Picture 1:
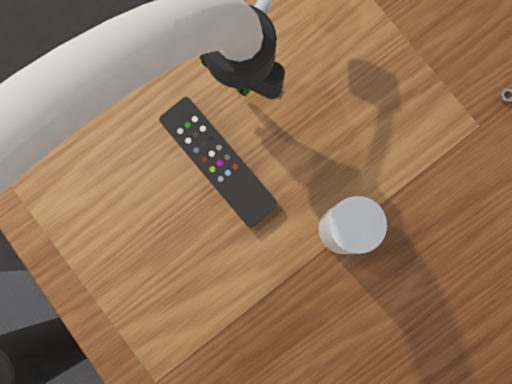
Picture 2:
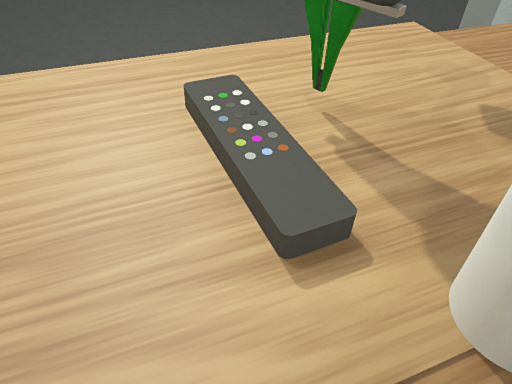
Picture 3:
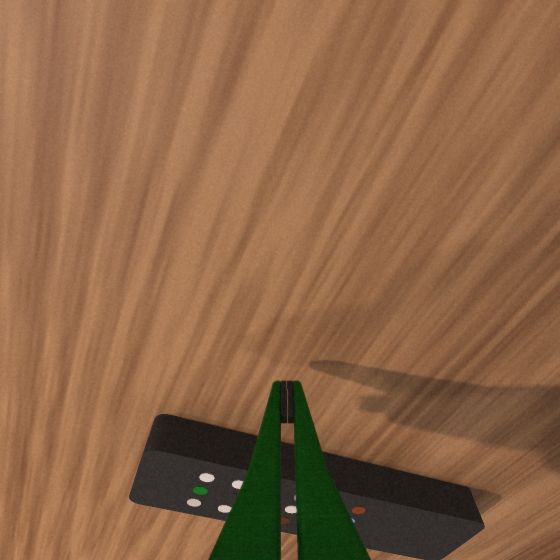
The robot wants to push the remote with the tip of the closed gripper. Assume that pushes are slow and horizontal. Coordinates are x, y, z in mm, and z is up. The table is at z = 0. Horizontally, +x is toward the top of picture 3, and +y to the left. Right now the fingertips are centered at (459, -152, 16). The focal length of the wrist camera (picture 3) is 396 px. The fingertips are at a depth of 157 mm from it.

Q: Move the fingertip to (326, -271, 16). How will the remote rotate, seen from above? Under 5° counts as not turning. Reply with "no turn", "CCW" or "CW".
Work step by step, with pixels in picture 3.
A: The push goes from (286, 384) to (489, 543).
In picture 3, it goes mostly right.
The center of mass is at (312, 494). Projected to the push's height, it's at (312, 506).
The push's line passes above the center of mass.
Pushing right, above the center of mass, turns it clockwise.
Answer: CW

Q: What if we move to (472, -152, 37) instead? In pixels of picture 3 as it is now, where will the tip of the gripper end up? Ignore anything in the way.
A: (287, 408)

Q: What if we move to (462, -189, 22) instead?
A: (383, 392)

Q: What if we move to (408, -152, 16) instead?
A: (285, 459)

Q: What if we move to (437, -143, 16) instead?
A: (264, 419)
